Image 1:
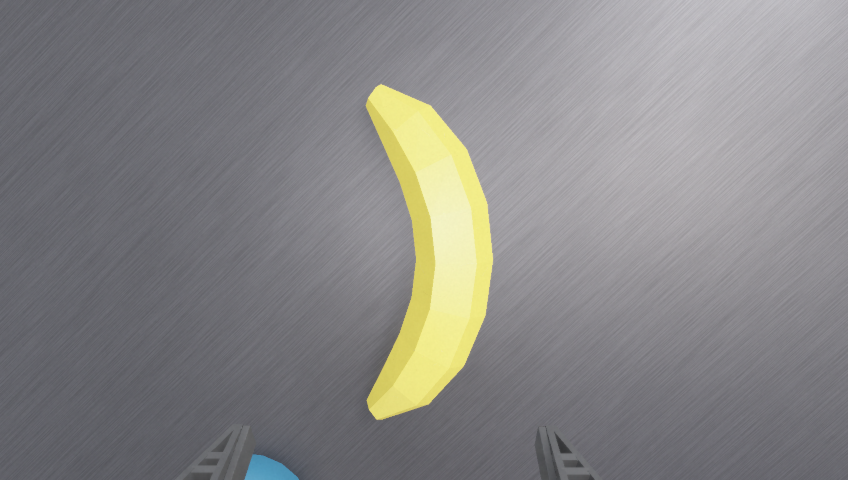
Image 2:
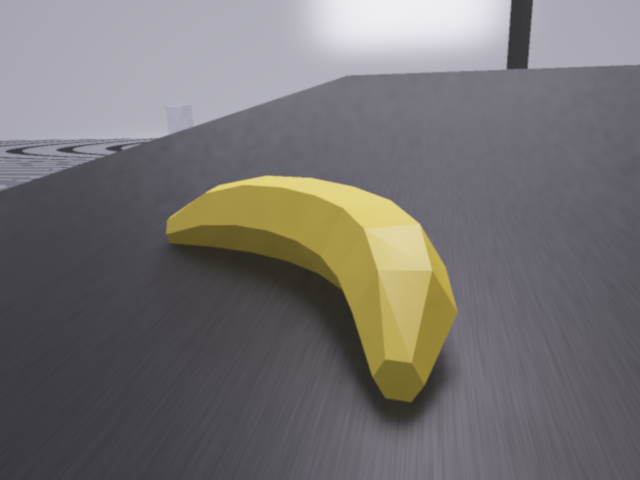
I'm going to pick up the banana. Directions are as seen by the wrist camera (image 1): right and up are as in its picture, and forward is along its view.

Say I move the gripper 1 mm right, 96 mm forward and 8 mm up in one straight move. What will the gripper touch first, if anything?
The table

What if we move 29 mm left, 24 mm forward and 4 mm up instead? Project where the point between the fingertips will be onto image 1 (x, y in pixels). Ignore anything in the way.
[307, 390]

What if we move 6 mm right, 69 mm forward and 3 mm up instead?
[420, 359]

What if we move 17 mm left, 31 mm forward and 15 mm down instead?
[349, 443]

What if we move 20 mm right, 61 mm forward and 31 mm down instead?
[453, 450]

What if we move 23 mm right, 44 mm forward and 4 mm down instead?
[464, 397]

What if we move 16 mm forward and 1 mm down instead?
[397, 416]

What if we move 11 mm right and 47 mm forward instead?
[431, 382]

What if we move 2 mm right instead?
[400, 434]
